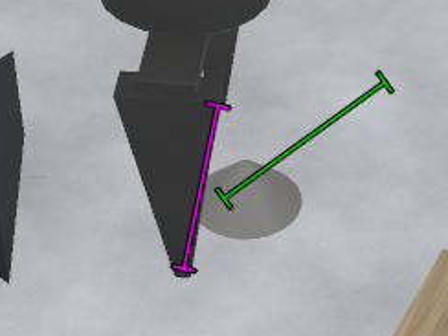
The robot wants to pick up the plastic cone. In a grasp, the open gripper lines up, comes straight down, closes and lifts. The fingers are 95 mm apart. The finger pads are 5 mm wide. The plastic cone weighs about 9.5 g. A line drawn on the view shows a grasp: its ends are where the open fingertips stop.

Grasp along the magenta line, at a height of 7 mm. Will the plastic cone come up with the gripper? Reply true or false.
false
